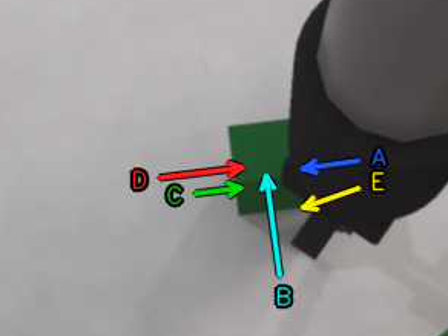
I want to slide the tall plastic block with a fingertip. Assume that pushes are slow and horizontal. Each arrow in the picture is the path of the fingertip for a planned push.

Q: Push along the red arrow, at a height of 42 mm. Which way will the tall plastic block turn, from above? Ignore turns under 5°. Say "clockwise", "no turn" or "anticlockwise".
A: no turn
